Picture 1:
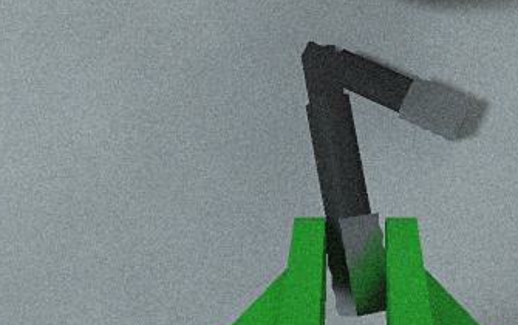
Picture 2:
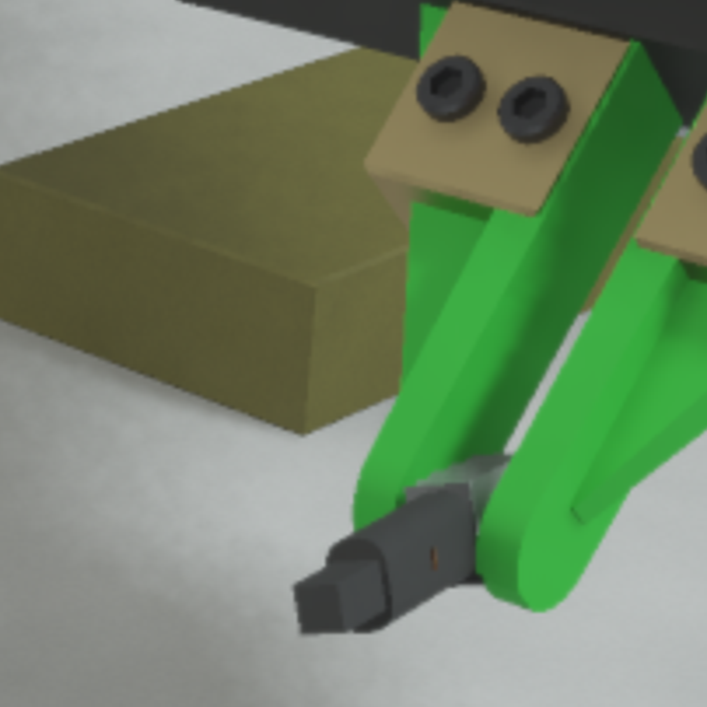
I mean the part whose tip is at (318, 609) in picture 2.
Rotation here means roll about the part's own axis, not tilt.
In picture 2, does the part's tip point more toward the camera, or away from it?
toward
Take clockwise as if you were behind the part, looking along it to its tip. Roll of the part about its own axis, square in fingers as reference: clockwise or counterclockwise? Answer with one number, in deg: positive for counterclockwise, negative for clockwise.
-18.7
